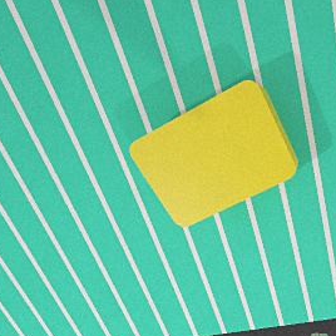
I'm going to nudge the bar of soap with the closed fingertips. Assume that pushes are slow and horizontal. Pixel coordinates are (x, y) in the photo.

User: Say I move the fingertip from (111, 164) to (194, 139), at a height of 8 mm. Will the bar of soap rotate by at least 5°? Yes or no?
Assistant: Yes
